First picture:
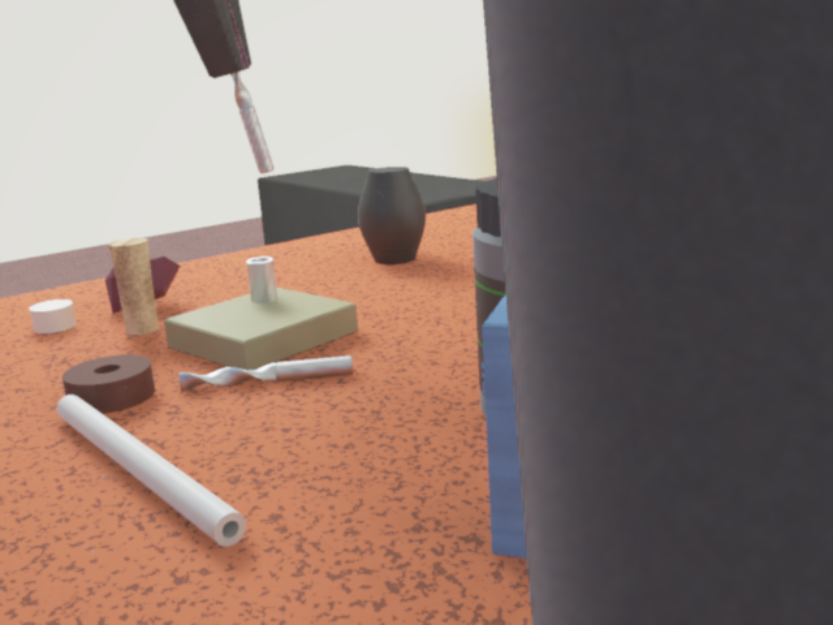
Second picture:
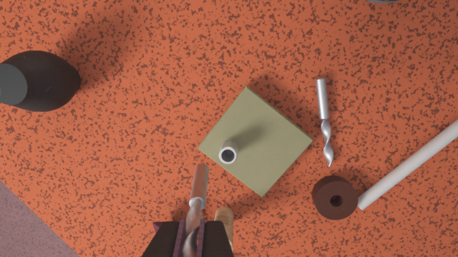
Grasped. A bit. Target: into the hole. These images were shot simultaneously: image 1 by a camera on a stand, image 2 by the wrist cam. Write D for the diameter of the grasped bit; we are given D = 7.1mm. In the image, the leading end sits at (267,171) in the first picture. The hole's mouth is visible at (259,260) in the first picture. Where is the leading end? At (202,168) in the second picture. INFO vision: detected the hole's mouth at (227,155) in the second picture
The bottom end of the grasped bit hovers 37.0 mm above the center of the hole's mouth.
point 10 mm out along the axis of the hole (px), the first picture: (257,237)
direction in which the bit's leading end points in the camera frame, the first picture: [0.26, 0.91, 0.33]
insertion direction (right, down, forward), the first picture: [0.06, 0.95, 0.29]
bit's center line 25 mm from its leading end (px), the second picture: (198,199)
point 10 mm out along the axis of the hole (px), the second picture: (226,160)
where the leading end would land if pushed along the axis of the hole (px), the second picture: (210,147)
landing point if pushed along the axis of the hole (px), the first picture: (276,253)
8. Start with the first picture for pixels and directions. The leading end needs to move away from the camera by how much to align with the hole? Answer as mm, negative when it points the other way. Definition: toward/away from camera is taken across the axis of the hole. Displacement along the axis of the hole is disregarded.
-9
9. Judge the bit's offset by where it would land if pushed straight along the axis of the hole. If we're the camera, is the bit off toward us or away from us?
away from us
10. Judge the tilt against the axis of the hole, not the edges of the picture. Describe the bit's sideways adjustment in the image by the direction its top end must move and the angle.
Right, 12°
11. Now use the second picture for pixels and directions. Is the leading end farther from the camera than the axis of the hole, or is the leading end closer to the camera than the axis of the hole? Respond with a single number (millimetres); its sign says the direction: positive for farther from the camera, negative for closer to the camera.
-2
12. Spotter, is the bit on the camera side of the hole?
Yes
